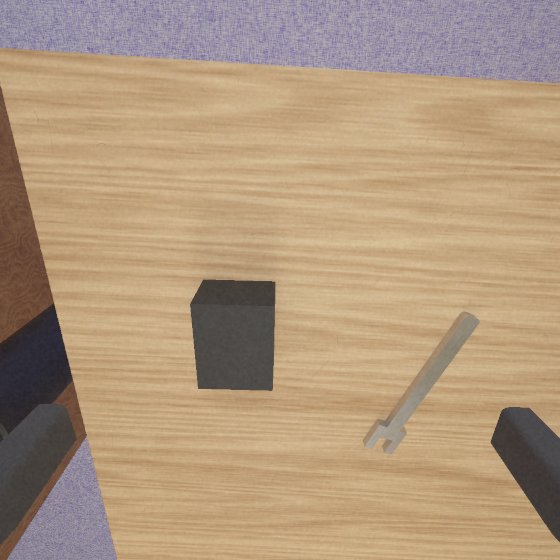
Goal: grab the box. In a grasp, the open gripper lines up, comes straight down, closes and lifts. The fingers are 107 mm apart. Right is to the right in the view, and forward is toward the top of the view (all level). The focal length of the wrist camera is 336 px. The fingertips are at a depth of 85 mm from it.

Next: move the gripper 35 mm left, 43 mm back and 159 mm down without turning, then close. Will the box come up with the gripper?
Yes.

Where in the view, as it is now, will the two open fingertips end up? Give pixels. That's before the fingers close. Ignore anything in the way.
(163, 295) and (308, 295)

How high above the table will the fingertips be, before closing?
23 mm

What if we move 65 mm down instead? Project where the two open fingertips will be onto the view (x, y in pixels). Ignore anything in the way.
(158, 303) and (408, 304)

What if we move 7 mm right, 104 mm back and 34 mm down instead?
(183, 528) and (411, 530)
